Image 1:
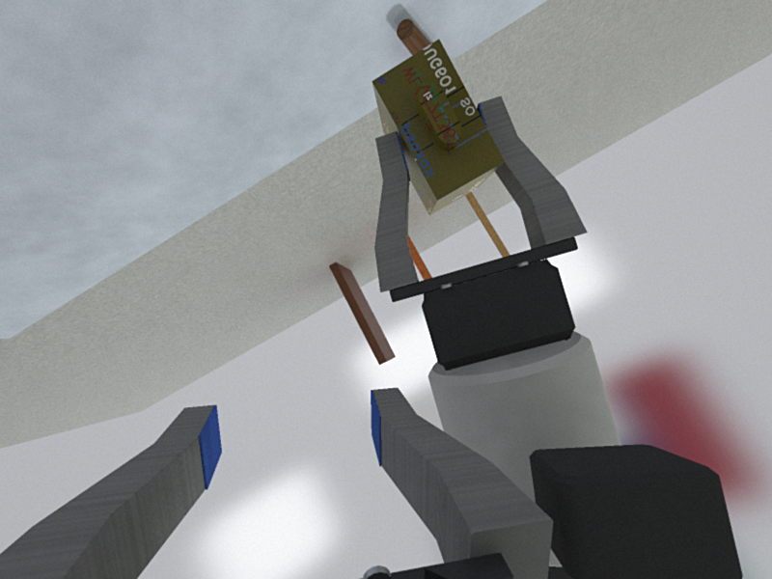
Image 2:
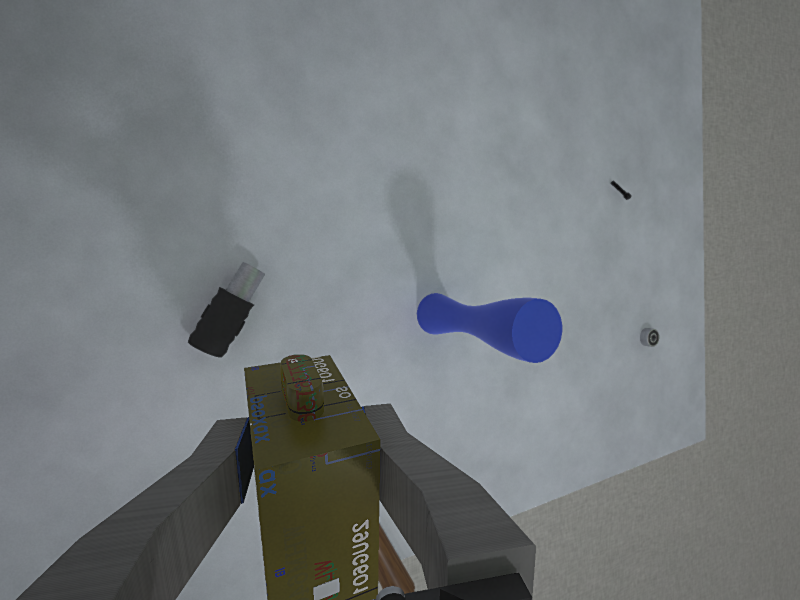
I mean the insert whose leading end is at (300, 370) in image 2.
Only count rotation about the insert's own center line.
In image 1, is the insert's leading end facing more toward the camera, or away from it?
Toward

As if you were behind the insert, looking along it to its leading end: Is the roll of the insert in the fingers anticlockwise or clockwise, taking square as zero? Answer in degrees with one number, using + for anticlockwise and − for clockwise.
-13

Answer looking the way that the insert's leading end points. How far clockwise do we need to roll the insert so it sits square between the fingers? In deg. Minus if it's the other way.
-13

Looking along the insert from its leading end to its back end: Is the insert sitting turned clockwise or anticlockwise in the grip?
Anticlockwise

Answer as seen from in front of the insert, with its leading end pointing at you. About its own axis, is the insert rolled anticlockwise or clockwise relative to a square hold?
Anticlockwise
